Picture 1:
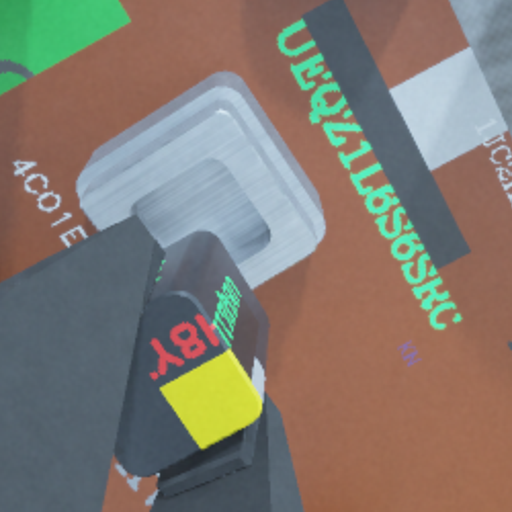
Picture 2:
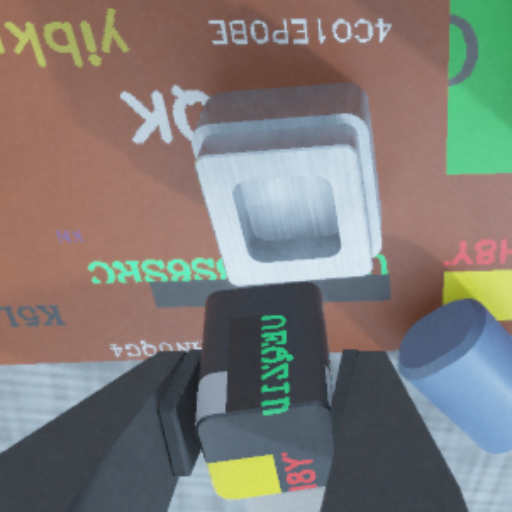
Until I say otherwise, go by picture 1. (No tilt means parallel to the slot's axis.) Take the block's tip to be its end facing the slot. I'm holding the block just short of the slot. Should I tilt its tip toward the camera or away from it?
Toward the camera.
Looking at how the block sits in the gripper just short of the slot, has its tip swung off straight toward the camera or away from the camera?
Its tip has swung 5° away from the camera.
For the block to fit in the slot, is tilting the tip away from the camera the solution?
No
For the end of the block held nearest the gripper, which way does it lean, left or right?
left
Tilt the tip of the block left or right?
Left
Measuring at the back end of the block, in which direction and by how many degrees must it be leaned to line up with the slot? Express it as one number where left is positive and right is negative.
-4°
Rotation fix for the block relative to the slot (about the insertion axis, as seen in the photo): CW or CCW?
CCW
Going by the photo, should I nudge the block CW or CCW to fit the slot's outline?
Nudge it 3° CCW.
